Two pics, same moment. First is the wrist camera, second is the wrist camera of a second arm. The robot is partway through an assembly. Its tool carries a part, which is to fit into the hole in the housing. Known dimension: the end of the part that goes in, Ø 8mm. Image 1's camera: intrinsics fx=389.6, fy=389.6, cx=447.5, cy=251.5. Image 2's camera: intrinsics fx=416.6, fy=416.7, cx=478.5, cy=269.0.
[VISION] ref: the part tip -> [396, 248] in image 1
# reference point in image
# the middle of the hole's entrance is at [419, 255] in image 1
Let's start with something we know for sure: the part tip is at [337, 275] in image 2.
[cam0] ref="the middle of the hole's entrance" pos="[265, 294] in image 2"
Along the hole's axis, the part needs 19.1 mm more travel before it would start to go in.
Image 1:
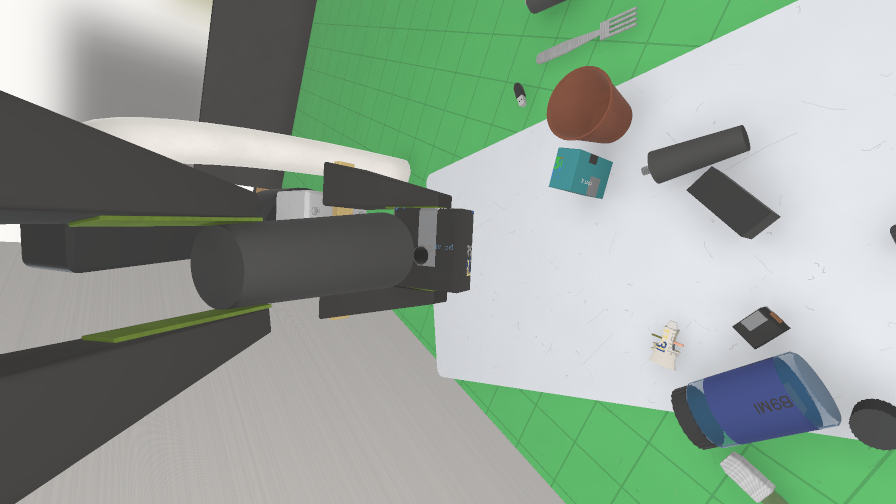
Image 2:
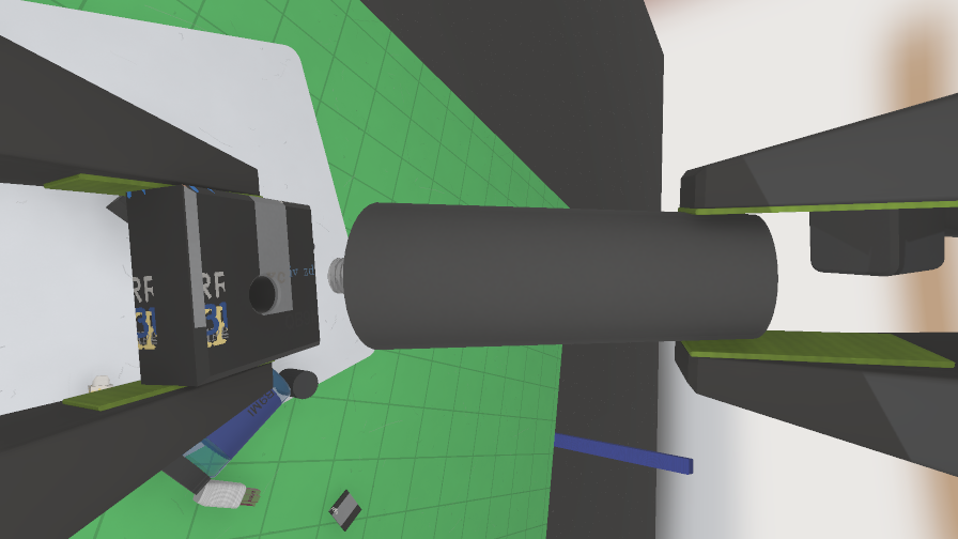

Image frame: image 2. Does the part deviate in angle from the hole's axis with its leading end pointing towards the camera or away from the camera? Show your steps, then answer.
If it were straight, the part would be seen about 56° from end-on
It's seen about 57° from end-on
Its rear end leans 57 - 56 = 1° away from the camera, so its leading end points towards the camera
Answer: towards

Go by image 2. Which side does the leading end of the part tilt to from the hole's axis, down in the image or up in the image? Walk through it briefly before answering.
Leading end at [337, 275]
50 mm back along its center line: [573, 276]
If it were straight, that would be at [572, 263]
The difference has a component of 12.7 px down in the image
At about 5.36 px/mm, that's 12.7 / 5.36 = 2.4 mm
Its rear end leans asin(2.4 / 50) = 3° that way, so its leading end points up in the image
Answer: up

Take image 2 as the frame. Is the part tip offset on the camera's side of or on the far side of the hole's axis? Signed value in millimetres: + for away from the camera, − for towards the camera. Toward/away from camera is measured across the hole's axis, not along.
0.0

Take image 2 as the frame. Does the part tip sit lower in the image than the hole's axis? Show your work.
Leading end at [337, 275], hole at [265, 294]
Gap along the axis ≈ 19.1 mm
Pushed straight in, it lands at [265, 279]
Its miss has a component of 14.7 px up in the image
Scale that way ≈ 4.36 px/mm
Offset = 14.7 / 4.36 = 3.4 mm
Answer: no

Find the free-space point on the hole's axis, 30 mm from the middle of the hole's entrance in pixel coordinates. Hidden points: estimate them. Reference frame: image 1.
[380, 257]

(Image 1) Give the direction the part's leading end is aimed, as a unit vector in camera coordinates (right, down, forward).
[0.45, -0.07, 0.89]

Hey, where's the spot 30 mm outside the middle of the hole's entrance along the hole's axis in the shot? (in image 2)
[383, 289]

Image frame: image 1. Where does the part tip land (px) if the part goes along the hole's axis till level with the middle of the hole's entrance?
[420, 248]

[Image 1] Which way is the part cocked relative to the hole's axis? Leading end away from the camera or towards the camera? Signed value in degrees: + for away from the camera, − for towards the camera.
1
